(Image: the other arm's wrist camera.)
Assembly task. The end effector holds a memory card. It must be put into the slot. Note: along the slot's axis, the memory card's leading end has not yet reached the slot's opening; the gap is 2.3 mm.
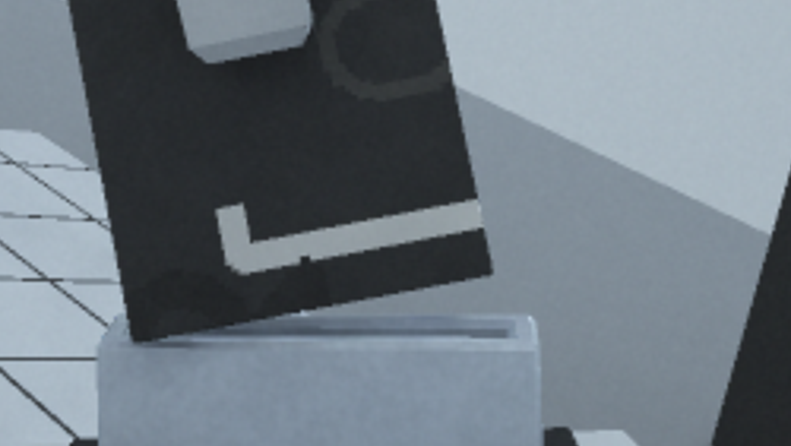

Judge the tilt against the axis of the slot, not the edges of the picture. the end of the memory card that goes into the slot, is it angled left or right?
right

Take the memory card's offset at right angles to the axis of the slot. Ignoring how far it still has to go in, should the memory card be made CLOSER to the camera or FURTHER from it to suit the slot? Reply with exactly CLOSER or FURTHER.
FURTHER

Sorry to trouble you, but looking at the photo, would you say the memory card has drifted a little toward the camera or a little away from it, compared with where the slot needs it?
toward

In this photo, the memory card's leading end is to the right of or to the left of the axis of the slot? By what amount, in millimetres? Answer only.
left, 0.4 mm

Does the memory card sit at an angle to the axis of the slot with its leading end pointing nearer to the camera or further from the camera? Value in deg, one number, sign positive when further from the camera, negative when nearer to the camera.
-5.1
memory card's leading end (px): [313, 307]
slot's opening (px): [319, 327]
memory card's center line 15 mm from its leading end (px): [267, 78]
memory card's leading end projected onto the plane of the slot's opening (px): [313, 343]
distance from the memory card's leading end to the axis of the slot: 3.6 mm
